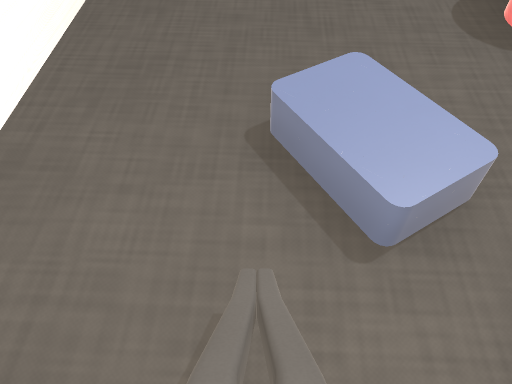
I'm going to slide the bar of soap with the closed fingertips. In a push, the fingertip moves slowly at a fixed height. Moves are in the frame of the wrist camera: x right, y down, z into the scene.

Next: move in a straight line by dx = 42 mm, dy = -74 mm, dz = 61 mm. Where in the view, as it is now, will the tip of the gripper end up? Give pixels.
[339, 106]

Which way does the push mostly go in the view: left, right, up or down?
up

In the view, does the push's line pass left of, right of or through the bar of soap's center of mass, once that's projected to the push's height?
Left of it

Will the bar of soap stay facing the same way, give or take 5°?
No.
